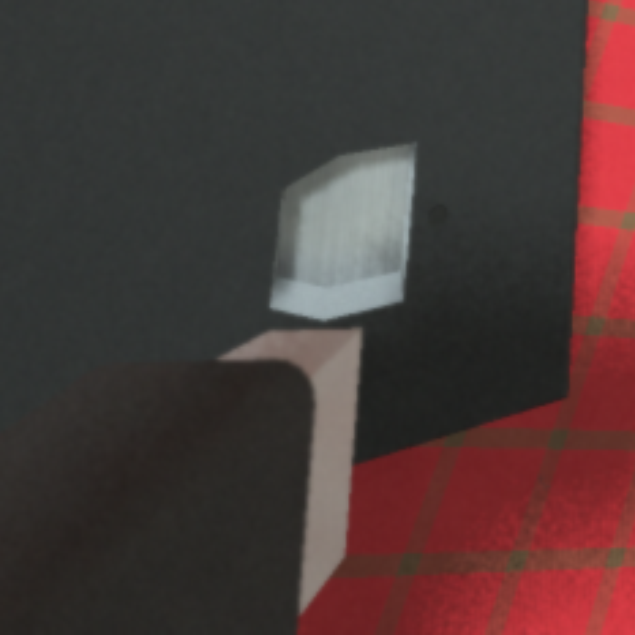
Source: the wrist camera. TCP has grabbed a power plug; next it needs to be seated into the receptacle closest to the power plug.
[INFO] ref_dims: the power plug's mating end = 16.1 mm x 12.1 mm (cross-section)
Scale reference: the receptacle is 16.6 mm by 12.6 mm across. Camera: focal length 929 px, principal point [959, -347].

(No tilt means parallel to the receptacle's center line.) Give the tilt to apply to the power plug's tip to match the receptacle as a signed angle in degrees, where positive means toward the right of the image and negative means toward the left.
-30°
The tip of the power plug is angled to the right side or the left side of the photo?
It is angled to the right side.
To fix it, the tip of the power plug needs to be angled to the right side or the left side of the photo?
It needs to be angled to the left side.
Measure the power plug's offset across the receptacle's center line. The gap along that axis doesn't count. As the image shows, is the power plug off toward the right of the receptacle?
No
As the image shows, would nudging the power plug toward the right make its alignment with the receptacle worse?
No
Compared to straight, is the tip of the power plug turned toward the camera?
Yes
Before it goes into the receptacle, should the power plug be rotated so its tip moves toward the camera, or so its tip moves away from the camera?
It should be rotated so its tip moves away from the camera.
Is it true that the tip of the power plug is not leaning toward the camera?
No
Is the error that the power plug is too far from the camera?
Yes
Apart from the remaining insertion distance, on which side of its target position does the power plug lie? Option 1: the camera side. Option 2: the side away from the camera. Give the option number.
2
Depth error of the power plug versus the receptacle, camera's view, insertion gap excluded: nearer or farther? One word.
farther
